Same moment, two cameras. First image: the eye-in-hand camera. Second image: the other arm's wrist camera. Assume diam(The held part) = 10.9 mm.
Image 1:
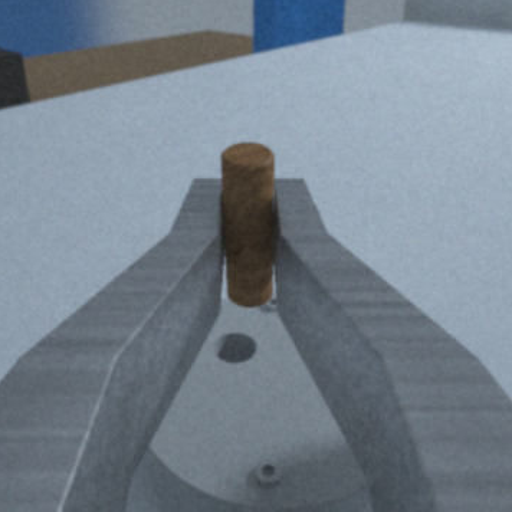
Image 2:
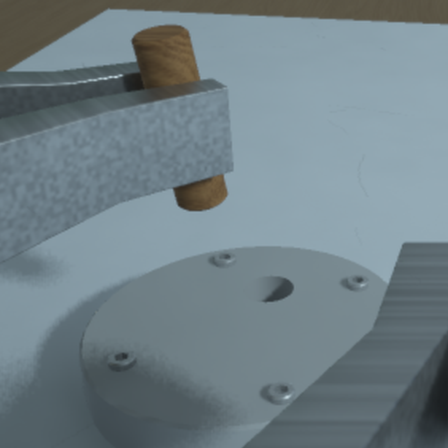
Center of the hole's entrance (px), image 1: (235, 347)
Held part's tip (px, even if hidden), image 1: (249, 293)
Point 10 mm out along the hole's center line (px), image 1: (234, 319)
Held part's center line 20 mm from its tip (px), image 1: (248, 224)
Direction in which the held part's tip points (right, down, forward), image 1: [0.01, 0.86, 0.50]
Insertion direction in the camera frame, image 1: [0.00, 0.92, 0.38]
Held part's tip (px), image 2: (203, 200)
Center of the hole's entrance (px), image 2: (268, 288)
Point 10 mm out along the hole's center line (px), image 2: (266, 254)
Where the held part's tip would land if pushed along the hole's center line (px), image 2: (215, 318)
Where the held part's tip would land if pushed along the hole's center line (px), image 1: (249, 391)
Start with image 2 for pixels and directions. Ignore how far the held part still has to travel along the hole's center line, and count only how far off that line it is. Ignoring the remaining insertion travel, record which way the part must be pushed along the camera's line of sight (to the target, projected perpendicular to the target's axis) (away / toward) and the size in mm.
Away, 10.7 mm
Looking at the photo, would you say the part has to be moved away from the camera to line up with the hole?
Yes
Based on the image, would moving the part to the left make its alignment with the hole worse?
Yes
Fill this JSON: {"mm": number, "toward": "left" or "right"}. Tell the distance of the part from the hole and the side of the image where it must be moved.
{"mm": 13.0, "toward": "right"}
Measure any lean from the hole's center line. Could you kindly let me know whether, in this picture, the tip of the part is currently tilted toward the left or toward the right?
The tip is tilted toward the right.
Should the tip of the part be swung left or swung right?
It should be swung left.
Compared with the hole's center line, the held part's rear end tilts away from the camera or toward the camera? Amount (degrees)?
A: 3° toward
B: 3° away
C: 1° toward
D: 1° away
A
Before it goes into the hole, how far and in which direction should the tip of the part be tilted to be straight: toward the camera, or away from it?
3° toward the camera
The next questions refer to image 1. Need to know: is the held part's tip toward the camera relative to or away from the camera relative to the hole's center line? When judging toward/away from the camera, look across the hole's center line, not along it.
Toward
